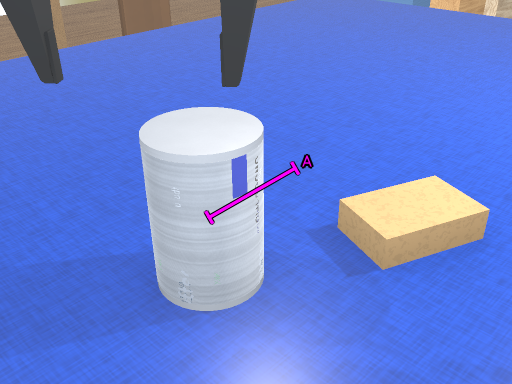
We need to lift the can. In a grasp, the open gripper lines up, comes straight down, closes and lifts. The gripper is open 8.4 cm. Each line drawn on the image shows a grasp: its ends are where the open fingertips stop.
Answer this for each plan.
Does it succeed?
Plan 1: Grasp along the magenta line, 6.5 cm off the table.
No
